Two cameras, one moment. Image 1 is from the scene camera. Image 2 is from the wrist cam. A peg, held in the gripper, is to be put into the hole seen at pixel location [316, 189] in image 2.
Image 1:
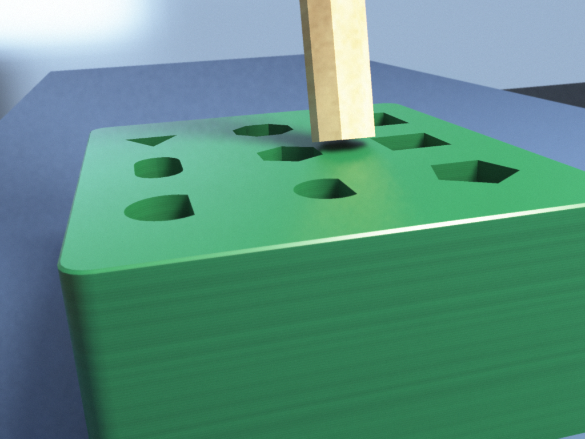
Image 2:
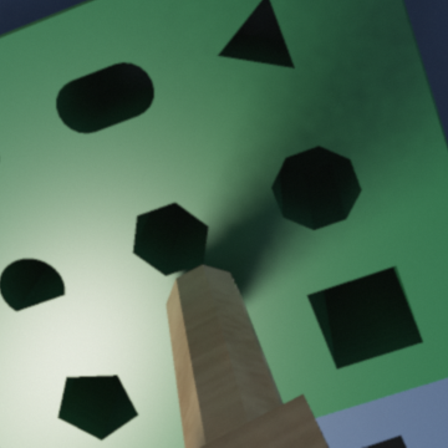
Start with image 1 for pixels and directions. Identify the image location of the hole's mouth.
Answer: x=262, y=129
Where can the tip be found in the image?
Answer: x=343, y=139
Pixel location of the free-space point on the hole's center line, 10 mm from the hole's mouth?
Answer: x=261, y=102
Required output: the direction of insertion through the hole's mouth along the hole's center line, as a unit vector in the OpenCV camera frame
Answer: [0.04, 0.94, 0.33]
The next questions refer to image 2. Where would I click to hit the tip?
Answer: x=204, y=300
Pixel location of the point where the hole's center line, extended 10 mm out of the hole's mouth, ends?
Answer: x=319, y=204
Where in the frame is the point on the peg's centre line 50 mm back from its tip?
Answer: x=235, y=419
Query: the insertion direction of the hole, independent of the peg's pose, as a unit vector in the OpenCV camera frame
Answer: [0.01, -0.30, 0.95]
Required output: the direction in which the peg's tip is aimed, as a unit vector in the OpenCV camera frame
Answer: [-0.20, -0.23, 0.95]
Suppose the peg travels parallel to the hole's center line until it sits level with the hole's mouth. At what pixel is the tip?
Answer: x=204, y=295
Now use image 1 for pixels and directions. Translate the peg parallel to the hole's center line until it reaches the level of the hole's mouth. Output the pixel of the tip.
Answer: x=343, y=146
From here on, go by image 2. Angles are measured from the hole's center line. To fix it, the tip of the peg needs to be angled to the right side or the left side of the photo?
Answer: It needs to be angled to the right side.
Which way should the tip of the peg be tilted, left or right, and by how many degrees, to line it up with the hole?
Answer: Right, 12 degrees
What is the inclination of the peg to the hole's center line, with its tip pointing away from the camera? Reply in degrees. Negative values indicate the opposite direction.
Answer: +5
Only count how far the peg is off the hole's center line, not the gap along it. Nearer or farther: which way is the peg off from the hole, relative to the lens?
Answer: Farther
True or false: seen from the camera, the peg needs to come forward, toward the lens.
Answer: True
